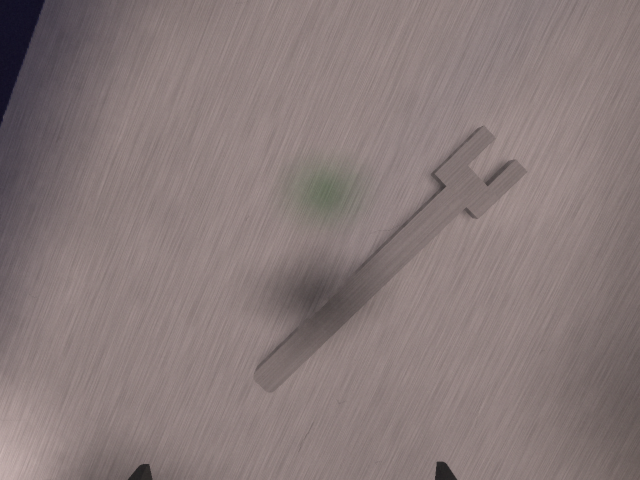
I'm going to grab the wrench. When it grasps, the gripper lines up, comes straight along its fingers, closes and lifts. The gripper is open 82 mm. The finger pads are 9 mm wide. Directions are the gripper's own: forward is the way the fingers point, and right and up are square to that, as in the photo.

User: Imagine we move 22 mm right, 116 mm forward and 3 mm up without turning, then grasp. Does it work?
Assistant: No
